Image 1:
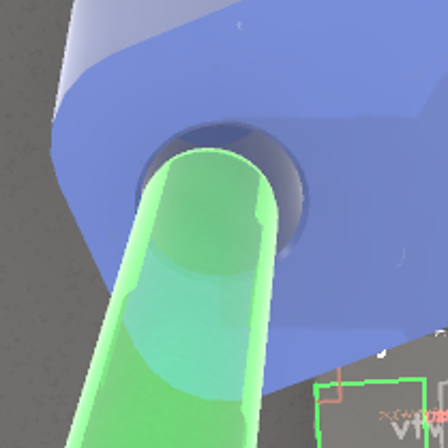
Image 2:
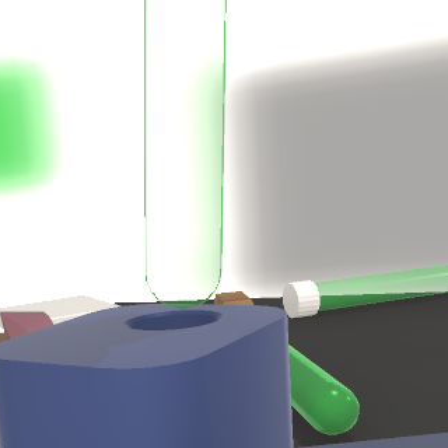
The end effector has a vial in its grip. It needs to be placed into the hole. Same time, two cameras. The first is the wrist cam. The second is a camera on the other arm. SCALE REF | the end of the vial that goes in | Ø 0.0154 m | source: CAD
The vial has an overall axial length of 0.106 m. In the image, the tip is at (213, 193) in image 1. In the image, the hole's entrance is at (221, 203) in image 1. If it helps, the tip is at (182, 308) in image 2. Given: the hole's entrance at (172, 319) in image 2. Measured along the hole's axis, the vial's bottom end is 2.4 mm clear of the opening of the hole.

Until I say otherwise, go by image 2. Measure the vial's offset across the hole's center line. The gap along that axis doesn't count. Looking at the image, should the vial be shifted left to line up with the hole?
Yes

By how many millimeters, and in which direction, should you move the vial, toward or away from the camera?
1 mm away from the camera

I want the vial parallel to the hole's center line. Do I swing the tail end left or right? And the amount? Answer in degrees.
5° left

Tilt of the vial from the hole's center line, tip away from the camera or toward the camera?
toward
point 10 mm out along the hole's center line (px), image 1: (225, 235)
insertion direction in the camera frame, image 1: [0.03, -0.33, 0.94]
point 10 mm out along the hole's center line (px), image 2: (168, 271)
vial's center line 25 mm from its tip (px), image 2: (183, 182)
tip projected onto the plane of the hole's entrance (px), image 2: (183, 319)
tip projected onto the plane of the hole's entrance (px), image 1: (212, 186)
